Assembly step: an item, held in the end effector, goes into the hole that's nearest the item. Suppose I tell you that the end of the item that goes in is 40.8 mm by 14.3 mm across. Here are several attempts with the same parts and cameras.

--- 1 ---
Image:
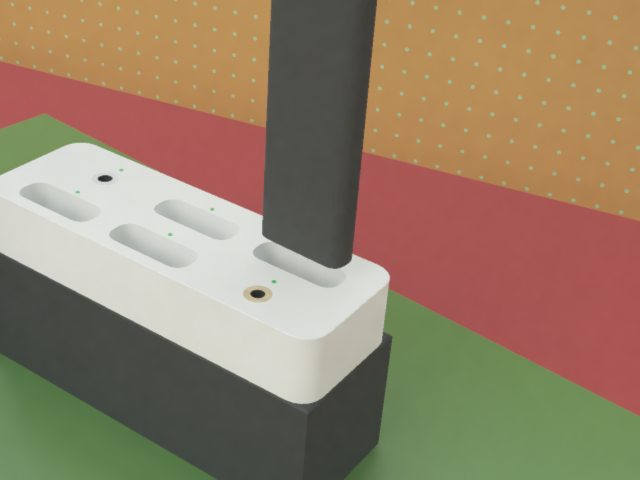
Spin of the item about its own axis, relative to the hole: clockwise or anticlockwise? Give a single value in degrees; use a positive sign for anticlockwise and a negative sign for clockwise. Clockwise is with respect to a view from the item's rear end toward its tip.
-2.6
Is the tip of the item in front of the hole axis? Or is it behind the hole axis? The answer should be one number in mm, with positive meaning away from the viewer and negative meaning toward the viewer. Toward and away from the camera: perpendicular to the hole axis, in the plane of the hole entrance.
0.5
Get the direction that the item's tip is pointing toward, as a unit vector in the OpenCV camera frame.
[-0.06, 0.84, 0.54]

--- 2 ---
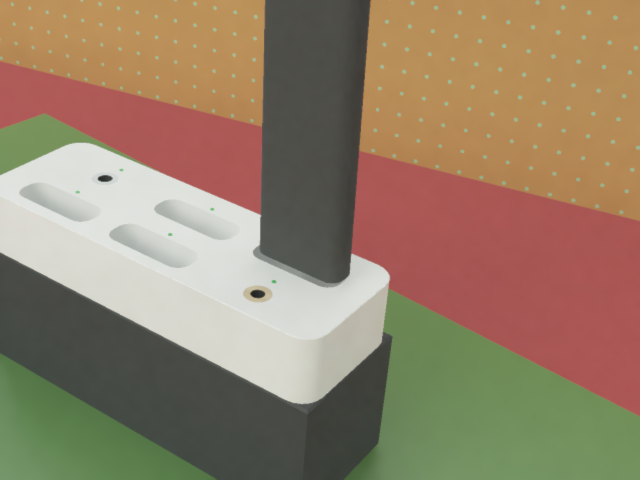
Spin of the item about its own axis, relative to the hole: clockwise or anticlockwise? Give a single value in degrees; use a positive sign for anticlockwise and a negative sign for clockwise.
-1.9
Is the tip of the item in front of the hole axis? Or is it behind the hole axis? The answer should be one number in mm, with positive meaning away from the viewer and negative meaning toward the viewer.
-1.3
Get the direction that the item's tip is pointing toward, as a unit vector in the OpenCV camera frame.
[-0.05, 0.85, 0.52]

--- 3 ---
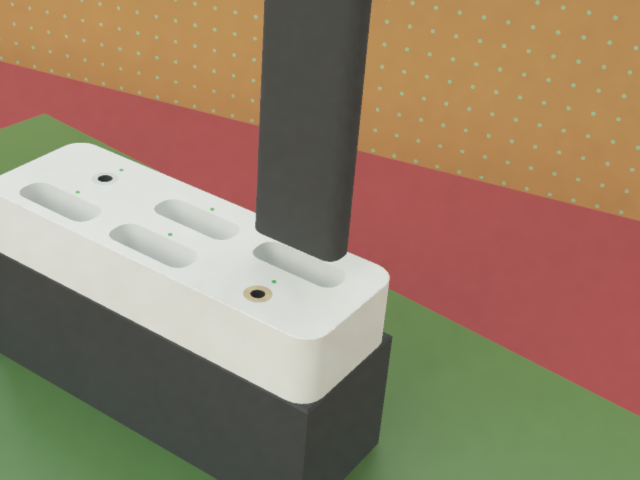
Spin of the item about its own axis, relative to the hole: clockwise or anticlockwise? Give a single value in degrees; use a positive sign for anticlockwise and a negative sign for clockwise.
0.0
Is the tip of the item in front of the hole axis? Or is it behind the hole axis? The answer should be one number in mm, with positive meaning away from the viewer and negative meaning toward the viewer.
0.0
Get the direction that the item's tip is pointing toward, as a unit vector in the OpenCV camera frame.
[-0.07, 0.85, 0.53]

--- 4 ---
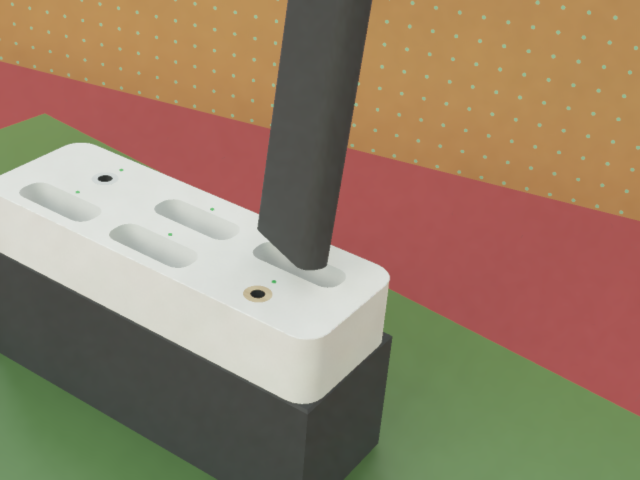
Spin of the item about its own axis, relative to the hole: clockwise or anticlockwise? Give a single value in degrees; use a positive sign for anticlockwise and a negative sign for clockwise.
-25.1
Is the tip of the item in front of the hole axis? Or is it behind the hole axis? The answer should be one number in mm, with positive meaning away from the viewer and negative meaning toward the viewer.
-1.5
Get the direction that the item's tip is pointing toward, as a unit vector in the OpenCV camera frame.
[-0.15, 0.89, 0.44]
